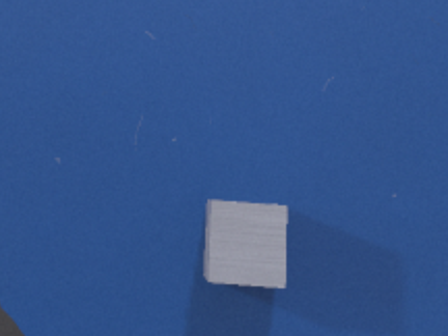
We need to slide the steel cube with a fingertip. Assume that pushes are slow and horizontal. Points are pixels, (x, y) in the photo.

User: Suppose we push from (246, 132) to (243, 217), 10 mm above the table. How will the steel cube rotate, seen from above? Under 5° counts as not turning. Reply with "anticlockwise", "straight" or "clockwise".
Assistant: straight
